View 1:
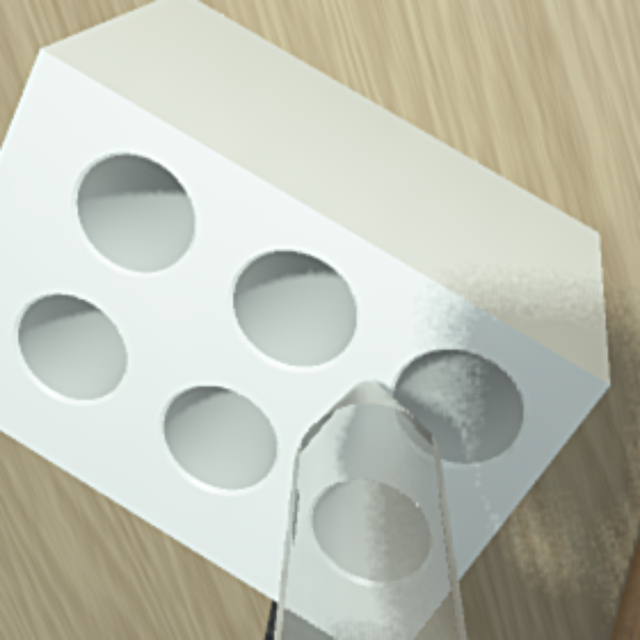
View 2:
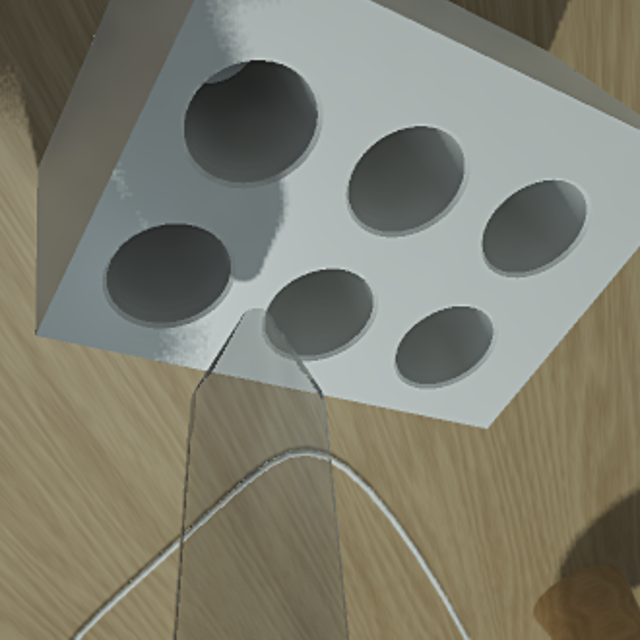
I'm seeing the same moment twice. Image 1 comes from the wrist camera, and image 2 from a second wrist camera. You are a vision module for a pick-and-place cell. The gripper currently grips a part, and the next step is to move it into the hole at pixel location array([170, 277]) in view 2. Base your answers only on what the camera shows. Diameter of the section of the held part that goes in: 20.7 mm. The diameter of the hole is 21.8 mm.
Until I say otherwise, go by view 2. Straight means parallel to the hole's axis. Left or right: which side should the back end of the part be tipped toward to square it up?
Right

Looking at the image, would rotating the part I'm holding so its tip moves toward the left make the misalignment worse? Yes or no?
No

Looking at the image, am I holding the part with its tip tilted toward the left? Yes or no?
No

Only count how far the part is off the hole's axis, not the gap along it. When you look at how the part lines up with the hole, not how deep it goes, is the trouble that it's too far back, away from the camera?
Yes

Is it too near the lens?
No

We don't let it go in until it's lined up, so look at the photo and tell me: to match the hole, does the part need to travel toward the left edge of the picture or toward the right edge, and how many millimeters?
Toward the left edge, 12.4 mm

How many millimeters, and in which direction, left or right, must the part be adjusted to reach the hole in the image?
12.4 mm, left
